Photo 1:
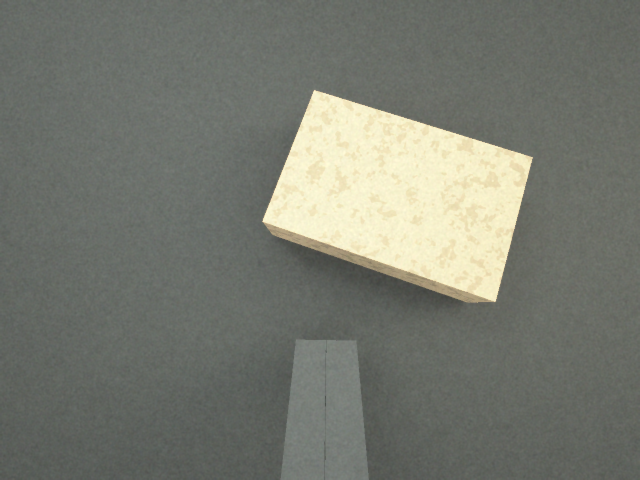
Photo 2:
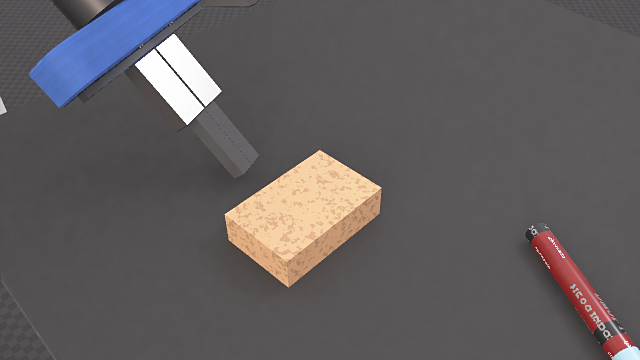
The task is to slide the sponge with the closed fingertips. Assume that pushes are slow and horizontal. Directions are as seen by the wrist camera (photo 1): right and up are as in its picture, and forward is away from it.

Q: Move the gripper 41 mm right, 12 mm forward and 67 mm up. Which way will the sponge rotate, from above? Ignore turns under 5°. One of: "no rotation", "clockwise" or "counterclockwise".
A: counterclockwise

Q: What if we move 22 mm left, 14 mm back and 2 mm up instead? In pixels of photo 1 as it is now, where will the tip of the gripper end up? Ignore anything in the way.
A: [266, 357]
